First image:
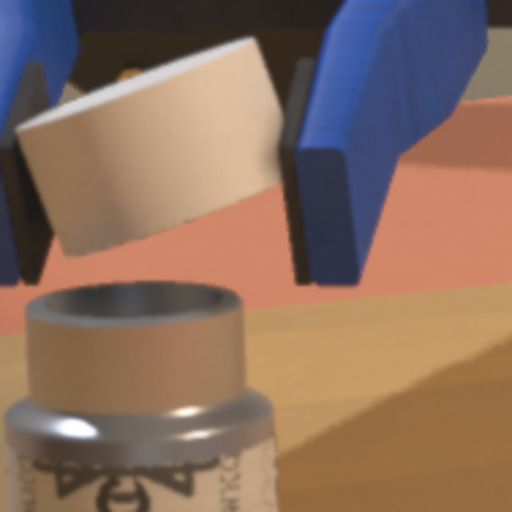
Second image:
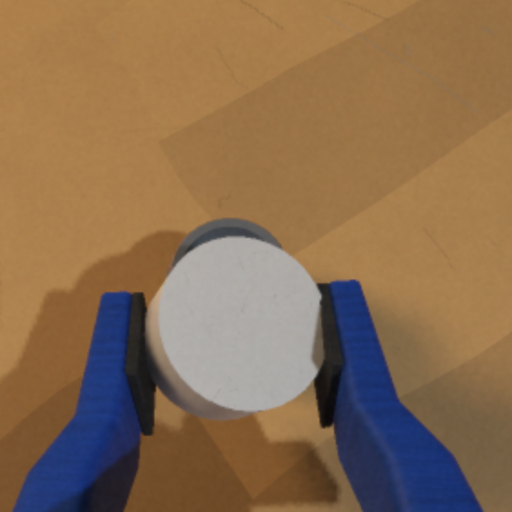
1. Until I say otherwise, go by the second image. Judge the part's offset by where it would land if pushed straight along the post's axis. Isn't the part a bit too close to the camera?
Yes

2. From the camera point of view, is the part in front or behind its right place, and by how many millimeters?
In front, 19 mm

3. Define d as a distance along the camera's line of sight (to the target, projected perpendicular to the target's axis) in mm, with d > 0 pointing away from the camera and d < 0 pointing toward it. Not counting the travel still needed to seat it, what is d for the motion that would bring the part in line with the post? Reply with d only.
19

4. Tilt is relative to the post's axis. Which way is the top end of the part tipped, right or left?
It's tipped right.

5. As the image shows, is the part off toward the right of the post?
No
